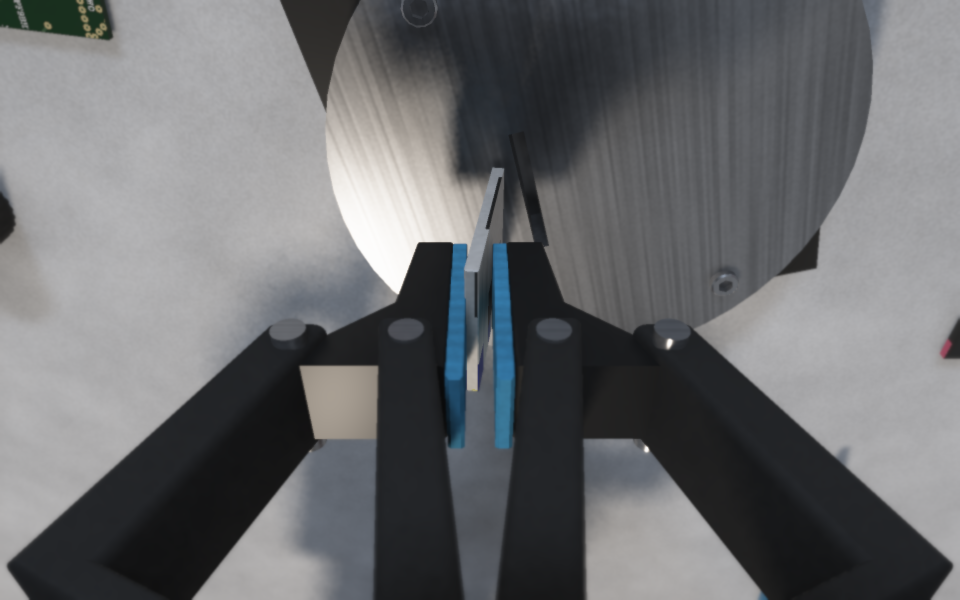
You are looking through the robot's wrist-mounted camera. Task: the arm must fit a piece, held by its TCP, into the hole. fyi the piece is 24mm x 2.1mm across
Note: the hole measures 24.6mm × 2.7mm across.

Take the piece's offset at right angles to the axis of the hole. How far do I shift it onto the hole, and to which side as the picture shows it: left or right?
7 mm to the right

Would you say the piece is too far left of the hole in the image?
Yes

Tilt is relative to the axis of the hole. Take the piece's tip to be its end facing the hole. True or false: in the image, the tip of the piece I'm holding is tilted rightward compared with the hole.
True

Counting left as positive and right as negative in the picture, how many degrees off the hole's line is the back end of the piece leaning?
9°

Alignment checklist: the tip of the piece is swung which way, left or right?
right

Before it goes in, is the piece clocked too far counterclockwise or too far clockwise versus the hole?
clockwise

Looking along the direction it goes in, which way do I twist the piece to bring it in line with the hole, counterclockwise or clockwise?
Twist it 14° counterclockwise.

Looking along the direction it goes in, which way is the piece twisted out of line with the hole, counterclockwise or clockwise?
It's twisted 14° clockwise out of line.

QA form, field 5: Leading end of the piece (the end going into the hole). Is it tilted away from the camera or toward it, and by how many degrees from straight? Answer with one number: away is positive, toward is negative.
2°

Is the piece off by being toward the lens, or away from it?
Away from the lens, 5 mm.
